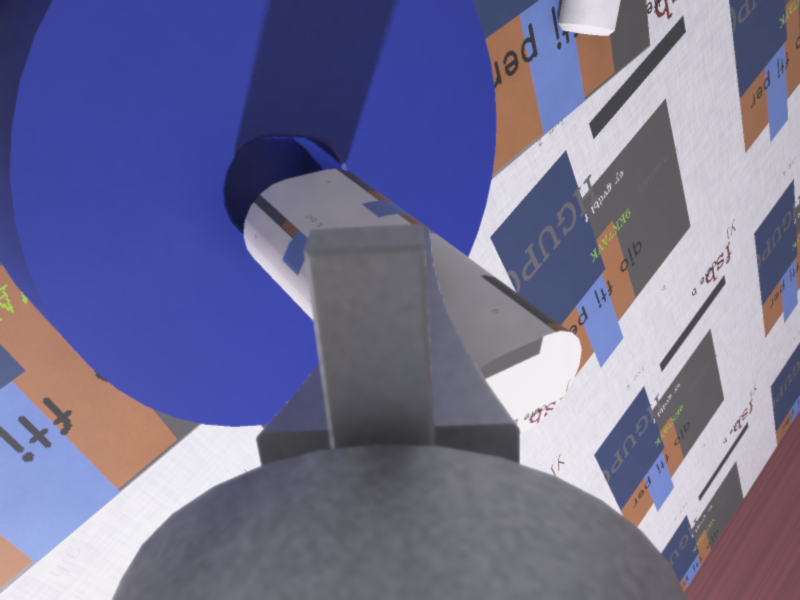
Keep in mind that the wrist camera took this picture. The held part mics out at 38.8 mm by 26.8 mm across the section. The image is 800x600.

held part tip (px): [308, 218]
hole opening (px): [289, 188]
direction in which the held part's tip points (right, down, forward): [-0.58, -0.50, 0.64]
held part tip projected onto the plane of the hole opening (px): [280, 206]
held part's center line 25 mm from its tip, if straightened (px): [362, 241]
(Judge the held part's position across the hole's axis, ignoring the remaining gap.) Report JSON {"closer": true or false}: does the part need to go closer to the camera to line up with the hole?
{"closer": false}
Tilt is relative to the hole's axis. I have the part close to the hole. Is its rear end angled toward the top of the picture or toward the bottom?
Bottom
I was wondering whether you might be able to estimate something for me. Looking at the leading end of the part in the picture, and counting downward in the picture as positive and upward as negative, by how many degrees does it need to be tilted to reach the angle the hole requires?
+11.9°
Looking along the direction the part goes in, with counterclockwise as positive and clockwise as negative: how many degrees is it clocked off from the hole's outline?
14.0°
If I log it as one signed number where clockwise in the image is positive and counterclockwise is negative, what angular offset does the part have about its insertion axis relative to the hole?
-14.0°
